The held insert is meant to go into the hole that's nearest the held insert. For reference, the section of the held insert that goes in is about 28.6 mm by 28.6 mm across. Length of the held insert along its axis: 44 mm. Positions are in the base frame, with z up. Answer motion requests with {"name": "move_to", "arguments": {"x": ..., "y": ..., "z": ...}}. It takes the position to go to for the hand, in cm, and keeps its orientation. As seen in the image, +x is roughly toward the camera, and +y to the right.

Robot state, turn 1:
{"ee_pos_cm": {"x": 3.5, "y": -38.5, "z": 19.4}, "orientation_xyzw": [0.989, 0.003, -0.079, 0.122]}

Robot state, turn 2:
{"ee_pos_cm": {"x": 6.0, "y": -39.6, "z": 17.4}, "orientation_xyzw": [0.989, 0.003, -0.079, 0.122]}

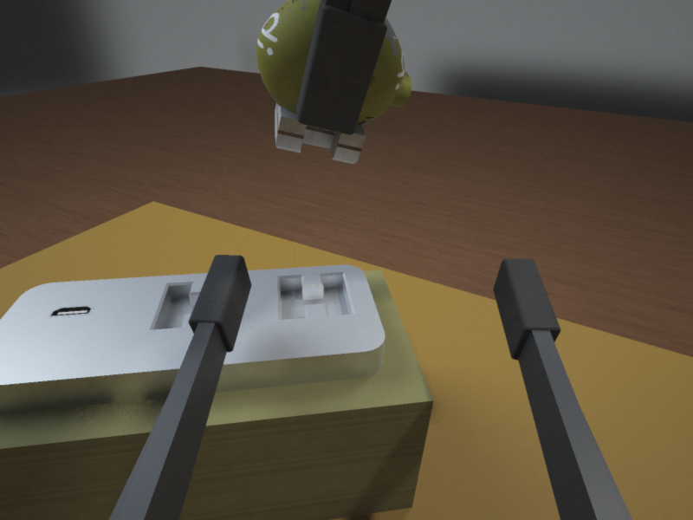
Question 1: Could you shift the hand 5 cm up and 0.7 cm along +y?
{"name": "move_to", "arguments": {"x": 6.0, "y": -38.9, "z": 22.4}}
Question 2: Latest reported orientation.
[0.989, 0.003, -0.079, 0.122]
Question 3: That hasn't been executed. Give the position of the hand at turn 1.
{"x": 3.5, "y": -38.5, "z": 19.4}
